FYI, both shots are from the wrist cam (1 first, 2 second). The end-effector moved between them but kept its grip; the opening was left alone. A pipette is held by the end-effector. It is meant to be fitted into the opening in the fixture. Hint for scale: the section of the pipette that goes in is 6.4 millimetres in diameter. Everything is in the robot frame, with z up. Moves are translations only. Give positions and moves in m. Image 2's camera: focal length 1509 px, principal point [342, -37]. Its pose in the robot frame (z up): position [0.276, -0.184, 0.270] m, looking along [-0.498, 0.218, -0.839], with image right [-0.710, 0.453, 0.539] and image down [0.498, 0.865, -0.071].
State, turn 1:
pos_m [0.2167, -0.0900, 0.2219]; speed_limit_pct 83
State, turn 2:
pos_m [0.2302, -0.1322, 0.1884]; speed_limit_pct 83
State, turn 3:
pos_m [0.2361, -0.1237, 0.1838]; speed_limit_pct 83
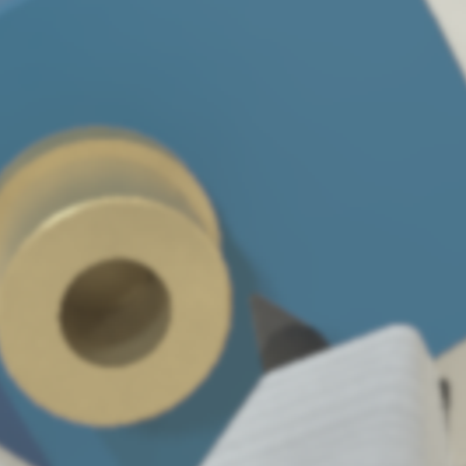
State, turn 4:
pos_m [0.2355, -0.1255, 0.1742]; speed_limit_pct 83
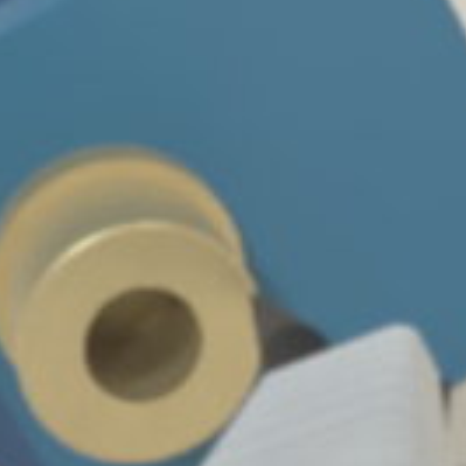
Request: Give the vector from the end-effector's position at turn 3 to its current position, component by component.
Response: [-0.0006, -0.0018, -0.0096]
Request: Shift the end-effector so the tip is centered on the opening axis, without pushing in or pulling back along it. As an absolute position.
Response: [0.2471, -0.1271, 0.1700]
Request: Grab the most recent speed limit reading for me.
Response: 83%
